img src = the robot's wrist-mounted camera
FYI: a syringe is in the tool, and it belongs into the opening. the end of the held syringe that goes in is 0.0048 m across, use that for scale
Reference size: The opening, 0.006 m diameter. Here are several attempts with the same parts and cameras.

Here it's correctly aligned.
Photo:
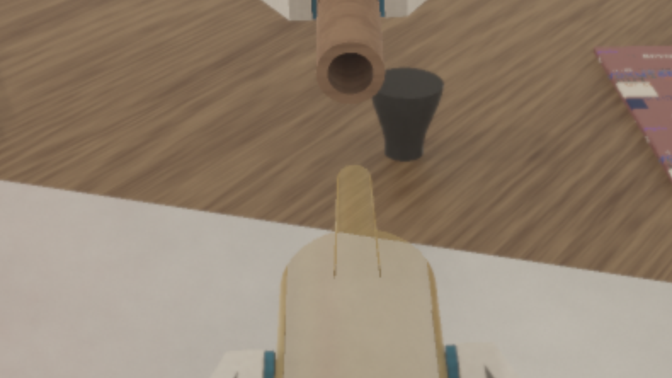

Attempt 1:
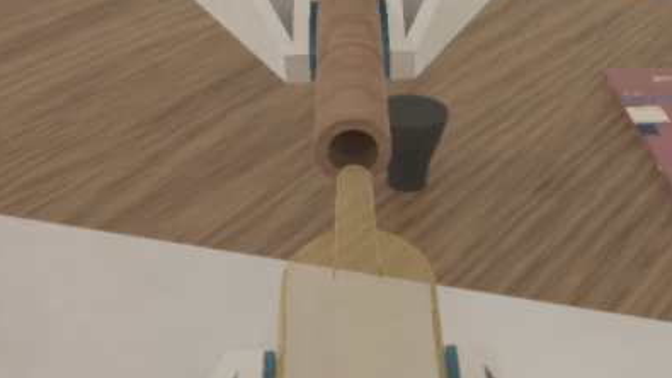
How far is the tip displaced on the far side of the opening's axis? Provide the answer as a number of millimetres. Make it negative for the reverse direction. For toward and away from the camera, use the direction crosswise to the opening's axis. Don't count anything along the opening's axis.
0
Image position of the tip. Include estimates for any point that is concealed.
(354, 179)
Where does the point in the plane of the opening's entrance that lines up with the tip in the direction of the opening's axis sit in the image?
(353, 151)

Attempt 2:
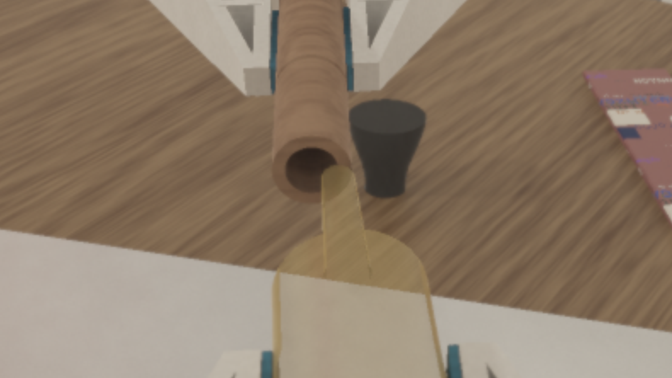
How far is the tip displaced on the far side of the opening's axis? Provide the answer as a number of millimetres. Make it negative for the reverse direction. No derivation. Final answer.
1
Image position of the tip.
(338, 179)
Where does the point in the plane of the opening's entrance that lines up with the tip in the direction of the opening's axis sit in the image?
(338, 178)

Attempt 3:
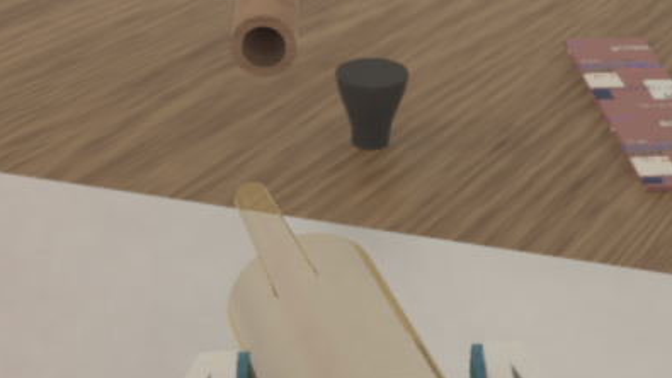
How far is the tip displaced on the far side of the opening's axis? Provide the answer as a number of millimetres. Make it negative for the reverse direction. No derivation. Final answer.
1
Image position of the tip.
(251, 196)
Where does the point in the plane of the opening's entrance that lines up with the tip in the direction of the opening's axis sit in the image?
(264, 57)

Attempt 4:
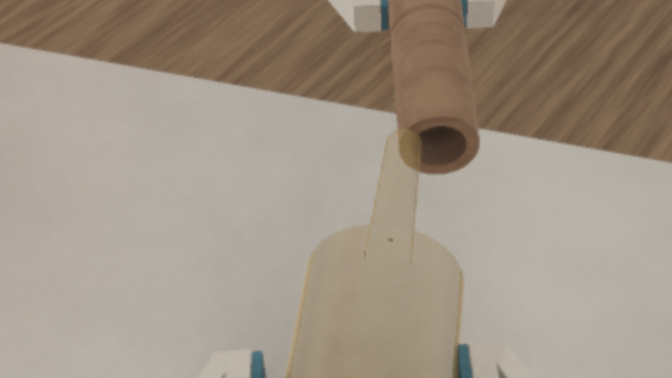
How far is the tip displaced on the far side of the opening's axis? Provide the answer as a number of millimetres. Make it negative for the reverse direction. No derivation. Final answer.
-2
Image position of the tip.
(403, 142)
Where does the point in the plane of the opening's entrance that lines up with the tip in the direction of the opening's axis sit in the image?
(403, 138)

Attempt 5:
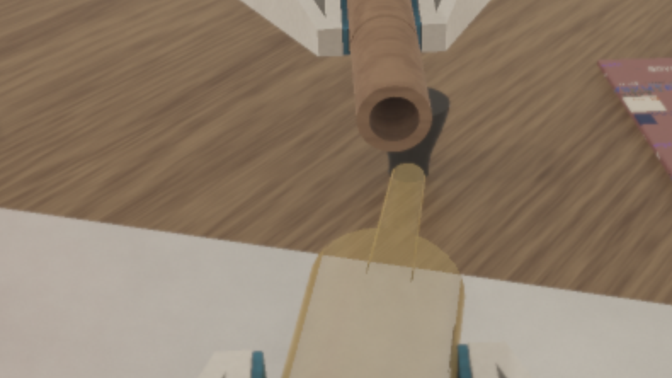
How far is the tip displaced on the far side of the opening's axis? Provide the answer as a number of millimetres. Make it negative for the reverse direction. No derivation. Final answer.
2
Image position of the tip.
(408, 177)
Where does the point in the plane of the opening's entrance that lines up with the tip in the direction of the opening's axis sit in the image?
(401, 129)

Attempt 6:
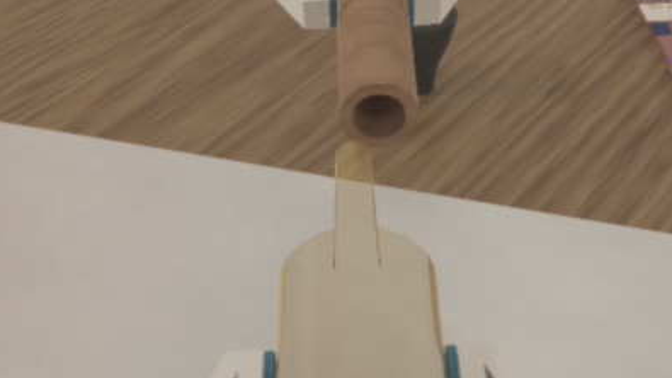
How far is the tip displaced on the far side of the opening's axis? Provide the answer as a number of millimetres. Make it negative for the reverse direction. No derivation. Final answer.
2
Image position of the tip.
(353, 154)
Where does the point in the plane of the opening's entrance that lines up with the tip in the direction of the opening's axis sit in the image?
(352, 133)

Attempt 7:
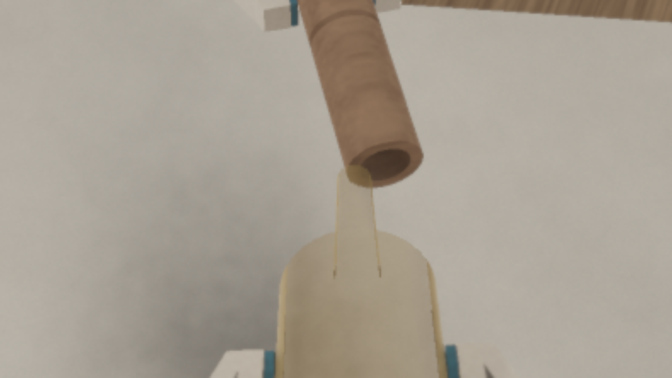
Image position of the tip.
(354, 179)
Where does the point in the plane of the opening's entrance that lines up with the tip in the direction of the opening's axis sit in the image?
(352, 171)
